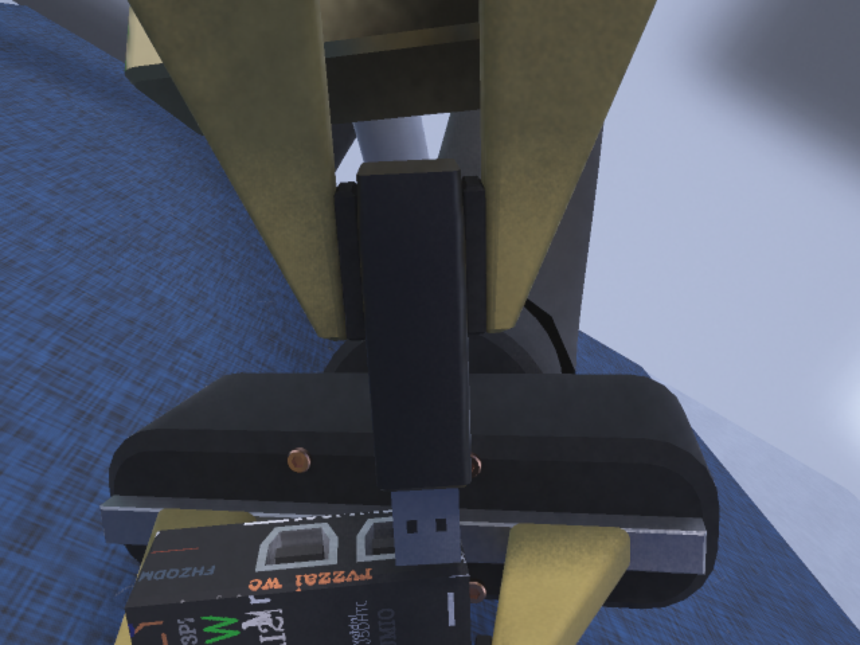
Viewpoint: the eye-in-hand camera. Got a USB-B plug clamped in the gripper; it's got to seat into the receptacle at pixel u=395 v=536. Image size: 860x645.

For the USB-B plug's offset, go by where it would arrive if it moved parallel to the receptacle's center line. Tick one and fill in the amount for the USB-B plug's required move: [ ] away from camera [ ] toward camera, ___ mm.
Away from camera, 7 mm

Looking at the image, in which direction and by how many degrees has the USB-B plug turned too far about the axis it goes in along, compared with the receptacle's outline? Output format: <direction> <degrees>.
clockwise 4

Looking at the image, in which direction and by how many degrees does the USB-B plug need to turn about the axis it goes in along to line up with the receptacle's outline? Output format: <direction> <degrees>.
counterclockwise 4

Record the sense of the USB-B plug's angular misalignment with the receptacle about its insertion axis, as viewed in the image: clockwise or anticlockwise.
clockwise

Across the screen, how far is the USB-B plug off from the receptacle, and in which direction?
4 mm to the right

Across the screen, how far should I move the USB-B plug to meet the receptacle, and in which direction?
4 mm to the left

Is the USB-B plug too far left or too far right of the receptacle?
right
